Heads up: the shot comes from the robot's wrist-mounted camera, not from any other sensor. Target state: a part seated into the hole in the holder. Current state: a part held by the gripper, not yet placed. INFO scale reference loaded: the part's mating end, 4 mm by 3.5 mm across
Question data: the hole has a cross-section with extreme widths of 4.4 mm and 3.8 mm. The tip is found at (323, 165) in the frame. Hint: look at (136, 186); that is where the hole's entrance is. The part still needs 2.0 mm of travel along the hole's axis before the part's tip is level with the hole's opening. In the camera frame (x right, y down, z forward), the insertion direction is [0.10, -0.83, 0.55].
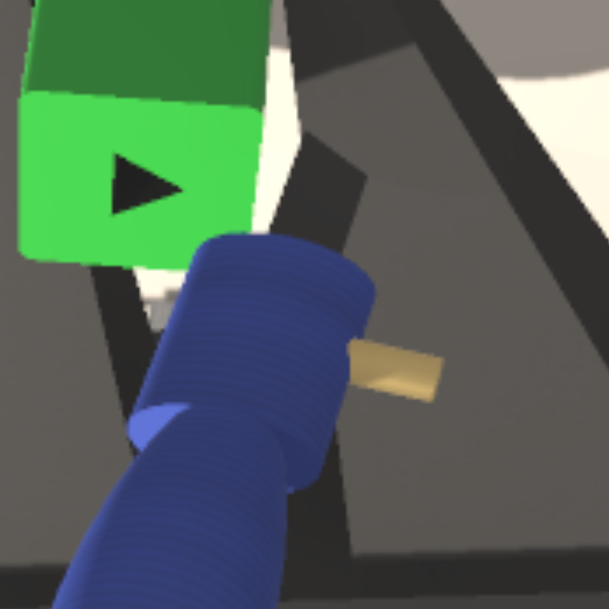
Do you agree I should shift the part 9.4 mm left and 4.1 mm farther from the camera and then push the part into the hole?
Not yet. Swing the part's rear end 11° right and 4° farther from the camera, pivoting on its tip. Then make that move, and guide it straight in.
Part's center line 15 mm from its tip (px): (252, 365)
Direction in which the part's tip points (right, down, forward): [0.29, -0.76, 0.58]
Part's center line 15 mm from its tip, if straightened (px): (312, 388)
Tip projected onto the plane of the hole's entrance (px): (324, 138)
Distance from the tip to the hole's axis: 10.3 mm
